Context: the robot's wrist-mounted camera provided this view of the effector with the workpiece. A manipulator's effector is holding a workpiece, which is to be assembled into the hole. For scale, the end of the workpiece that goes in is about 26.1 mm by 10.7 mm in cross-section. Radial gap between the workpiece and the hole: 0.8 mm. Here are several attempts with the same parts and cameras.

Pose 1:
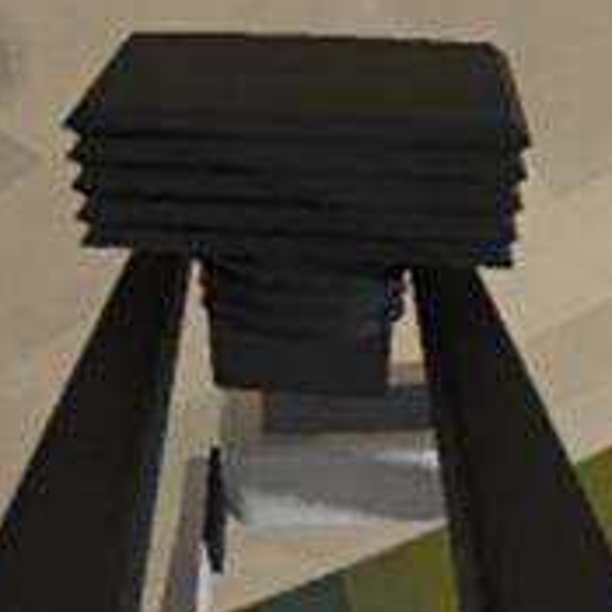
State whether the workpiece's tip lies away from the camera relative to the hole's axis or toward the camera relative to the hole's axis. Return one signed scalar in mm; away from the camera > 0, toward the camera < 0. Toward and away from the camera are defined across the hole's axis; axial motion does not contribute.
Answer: -0.7
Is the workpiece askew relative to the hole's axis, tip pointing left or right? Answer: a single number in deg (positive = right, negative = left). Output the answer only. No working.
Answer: -2
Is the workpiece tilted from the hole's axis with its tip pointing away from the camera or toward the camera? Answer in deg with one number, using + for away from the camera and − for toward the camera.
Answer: 5
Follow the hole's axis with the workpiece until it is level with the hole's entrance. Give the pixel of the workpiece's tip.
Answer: [303, 412]

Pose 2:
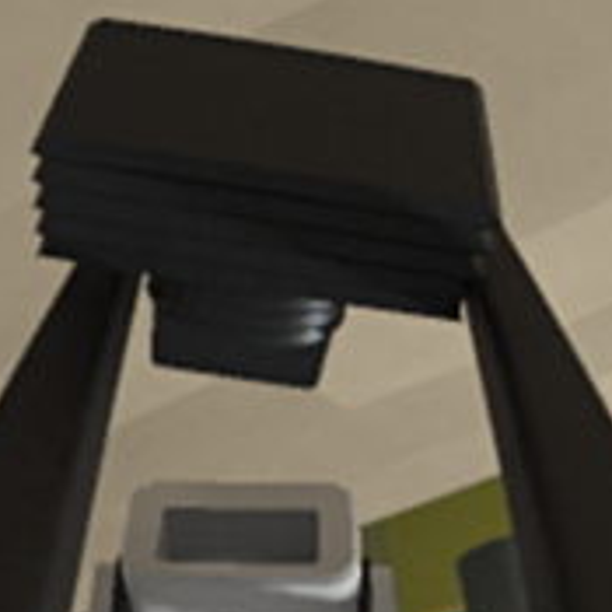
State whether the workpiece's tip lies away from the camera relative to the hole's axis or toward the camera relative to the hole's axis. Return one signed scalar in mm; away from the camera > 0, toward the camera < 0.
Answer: 11.0
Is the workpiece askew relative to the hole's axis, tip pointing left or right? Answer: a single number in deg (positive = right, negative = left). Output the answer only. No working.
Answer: -8
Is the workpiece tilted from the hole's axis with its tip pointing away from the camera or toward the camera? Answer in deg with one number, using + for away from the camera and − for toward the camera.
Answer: 13
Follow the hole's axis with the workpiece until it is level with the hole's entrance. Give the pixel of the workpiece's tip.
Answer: [244, 487]

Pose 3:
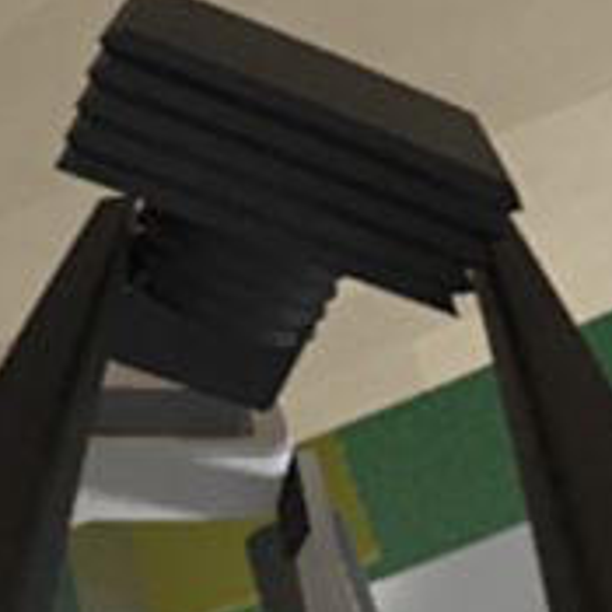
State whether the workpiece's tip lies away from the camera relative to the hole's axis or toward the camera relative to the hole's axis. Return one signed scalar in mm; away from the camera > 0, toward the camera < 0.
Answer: -7.2
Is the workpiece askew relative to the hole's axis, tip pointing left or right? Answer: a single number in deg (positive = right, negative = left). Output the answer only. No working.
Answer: -12
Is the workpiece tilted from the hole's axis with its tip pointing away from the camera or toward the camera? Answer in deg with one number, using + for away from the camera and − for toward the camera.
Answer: -3
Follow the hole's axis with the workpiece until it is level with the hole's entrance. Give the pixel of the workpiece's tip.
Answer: [177, 443]

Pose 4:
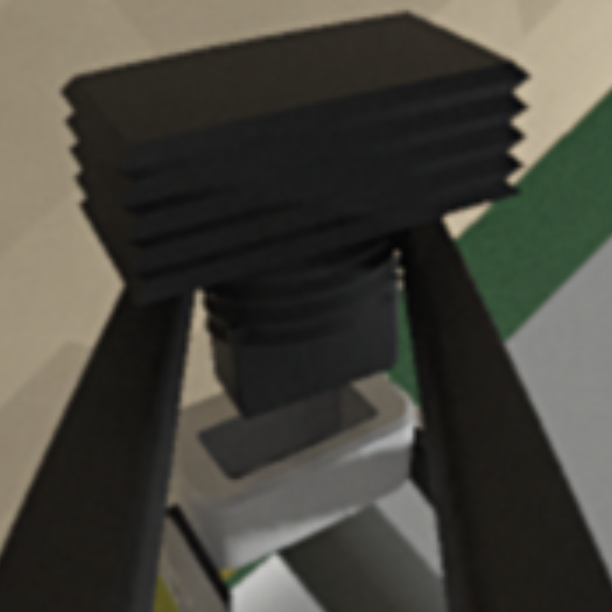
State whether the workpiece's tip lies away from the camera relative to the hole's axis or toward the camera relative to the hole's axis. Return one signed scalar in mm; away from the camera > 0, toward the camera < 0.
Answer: 0.1
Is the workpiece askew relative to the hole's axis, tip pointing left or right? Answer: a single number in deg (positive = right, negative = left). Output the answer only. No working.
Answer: 2
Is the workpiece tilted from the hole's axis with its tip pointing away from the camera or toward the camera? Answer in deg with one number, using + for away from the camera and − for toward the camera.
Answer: -2
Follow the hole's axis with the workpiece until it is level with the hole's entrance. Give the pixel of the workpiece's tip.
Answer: [307, 424]

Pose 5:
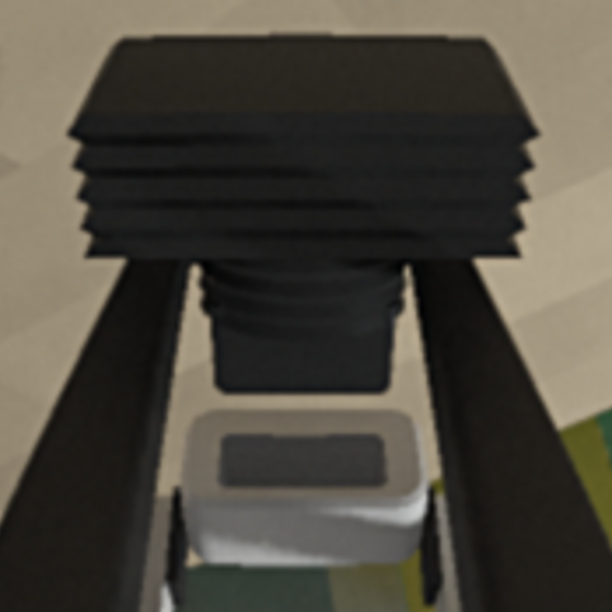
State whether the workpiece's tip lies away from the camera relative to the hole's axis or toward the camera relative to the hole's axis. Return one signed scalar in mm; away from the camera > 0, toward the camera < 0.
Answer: 0.0
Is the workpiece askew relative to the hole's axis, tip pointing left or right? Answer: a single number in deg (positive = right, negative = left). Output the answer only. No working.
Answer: 0
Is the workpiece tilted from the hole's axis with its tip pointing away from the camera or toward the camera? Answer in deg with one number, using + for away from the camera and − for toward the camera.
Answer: 0
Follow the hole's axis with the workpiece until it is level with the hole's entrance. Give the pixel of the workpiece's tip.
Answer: [302, 460]

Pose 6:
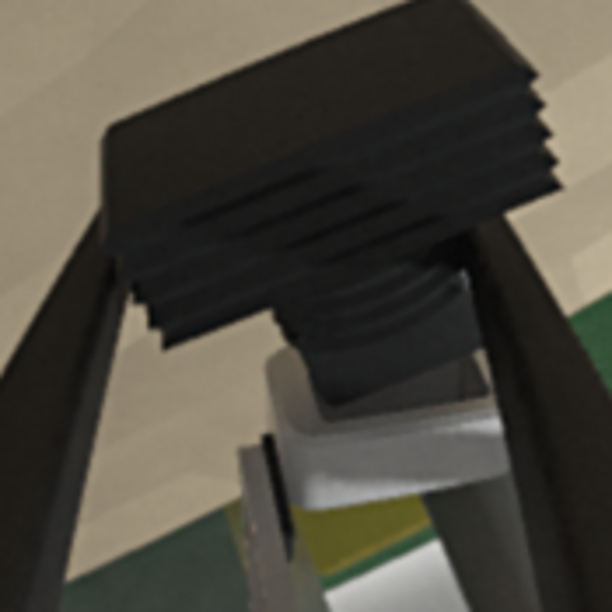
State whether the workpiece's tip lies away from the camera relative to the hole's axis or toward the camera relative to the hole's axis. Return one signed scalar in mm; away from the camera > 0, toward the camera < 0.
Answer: 0.5
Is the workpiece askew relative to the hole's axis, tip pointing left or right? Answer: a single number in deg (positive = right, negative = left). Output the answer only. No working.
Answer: 19
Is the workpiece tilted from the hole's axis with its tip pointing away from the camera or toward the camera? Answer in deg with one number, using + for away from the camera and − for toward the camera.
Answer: 8
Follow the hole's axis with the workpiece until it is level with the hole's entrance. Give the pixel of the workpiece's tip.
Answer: [397, 380]

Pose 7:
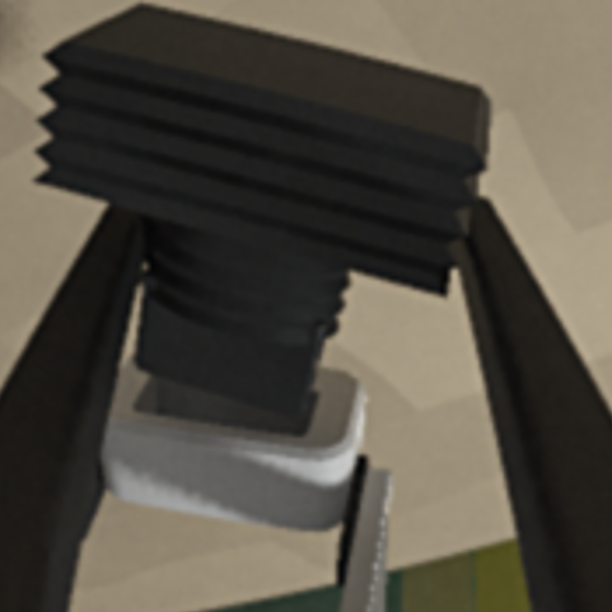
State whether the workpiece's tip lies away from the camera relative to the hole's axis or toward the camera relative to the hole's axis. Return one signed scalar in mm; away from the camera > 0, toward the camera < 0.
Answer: -2.1
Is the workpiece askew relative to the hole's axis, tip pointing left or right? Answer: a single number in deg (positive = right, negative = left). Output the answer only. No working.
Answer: -10
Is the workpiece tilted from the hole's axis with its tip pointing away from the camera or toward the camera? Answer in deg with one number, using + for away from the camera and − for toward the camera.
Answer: 1
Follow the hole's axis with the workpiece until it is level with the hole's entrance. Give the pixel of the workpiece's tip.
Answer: [225, 409]

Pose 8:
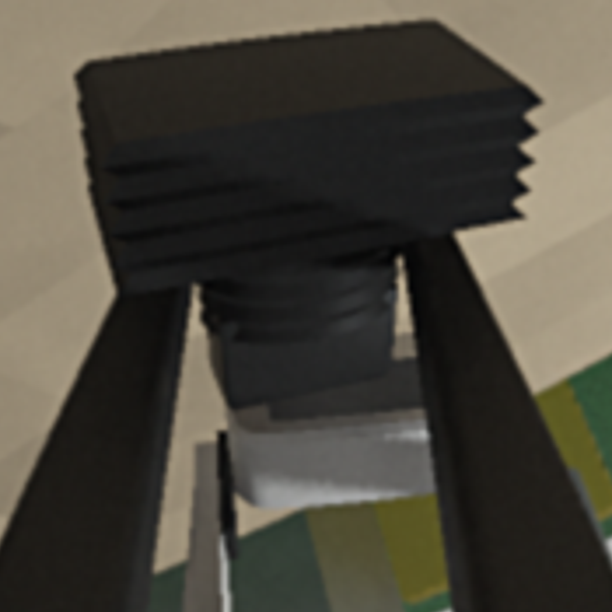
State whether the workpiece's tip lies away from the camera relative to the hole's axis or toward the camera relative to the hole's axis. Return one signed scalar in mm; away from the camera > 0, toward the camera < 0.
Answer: -1.5
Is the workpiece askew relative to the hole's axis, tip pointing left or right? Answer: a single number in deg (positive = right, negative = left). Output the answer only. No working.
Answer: -2
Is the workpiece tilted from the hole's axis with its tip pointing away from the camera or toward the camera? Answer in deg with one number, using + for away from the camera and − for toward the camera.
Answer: 0
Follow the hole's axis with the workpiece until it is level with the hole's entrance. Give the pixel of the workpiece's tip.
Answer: [301, 395]
